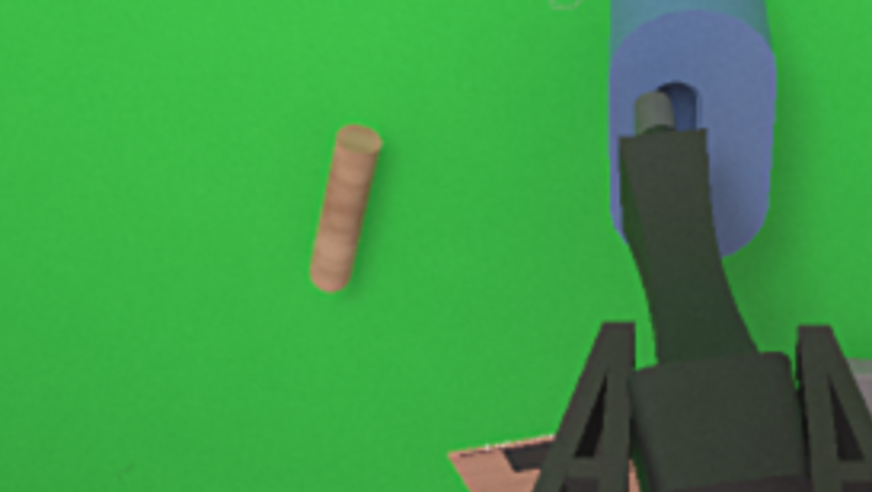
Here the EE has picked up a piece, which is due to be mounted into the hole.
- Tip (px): (652, 125)
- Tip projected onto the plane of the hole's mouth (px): (652, 110)

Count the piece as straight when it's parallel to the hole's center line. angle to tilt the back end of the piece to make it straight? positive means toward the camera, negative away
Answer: +7°

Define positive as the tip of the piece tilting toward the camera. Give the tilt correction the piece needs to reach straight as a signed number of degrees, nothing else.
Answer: -7
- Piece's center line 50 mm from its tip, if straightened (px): (663, 414)

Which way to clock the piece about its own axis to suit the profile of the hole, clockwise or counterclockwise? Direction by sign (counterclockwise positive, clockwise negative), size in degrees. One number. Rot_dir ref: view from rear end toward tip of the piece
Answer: -2

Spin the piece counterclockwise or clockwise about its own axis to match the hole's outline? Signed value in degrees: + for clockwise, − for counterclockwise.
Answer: 2

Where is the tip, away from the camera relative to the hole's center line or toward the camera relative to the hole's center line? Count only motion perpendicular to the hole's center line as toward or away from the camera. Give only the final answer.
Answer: Toward

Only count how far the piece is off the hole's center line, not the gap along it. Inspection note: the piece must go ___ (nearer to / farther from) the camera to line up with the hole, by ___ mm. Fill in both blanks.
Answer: Farther from, 3 mm

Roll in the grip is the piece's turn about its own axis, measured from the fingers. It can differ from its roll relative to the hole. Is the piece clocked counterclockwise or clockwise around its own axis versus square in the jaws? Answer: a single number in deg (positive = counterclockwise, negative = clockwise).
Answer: 1

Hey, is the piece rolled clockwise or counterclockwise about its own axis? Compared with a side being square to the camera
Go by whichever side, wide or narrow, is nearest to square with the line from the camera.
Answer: Clockwise
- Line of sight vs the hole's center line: 37°
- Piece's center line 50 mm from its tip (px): (715, 442)
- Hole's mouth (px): (675, 127)

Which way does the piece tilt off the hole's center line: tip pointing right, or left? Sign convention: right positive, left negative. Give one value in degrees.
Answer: -6

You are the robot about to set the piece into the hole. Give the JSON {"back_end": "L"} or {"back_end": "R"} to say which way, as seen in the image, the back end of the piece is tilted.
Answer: {"back_end": "R"}
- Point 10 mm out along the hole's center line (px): (677, 174)
